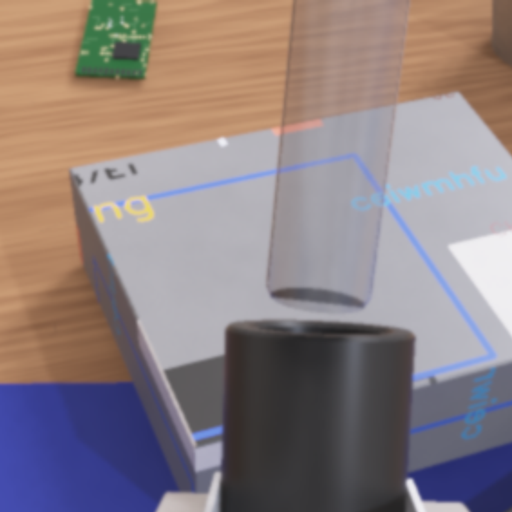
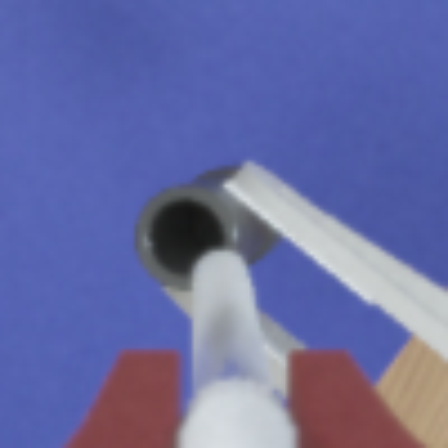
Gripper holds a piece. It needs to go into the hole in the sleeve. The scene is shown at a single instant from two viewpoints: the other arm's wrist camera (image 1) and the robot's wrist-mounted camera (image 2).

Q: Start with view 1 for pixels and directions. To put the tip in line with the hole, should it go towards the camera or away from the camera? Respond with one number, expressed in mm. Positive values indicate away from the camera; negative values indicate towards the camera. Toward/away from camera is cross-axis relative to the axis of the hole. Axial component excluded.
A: 9.4
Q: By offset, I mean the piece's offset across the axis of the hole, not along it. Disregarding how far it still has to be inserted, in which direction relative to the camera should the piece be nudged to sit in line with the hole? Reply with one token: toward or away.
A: away
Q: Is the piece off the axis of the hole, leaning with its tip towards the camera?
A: No
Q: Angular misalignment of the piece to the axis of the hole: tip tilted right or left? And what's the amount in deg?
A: Left, 3.9 degrees
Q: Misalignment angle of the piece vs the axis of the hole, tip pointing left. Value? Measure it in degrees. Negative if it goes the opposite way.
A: 3.9
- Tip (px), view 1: x=317, y=300
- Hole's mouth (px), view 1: x=320, y=327
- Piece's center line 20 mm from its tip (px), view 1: x=343, y=71
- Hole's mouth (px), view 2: x=185, y=238
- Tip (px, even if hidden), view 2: x=221, y=276
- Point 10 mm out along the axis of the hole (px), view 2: x=173, y=243
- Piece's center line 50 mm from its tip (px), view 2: x=227, y=346
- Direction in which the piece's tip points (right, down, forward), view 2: [0.00, -0.15, 0.99]
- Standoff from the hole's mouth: 3.3 mm
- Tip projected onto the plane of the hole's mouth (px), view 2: x=224, y=274
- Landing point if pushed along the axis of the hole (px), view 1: x=316, y=336
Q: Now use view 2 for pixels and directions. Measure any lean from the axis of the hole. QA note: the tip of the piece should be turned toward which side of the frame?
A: Right
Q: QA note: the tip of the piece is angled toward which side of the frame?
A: Left
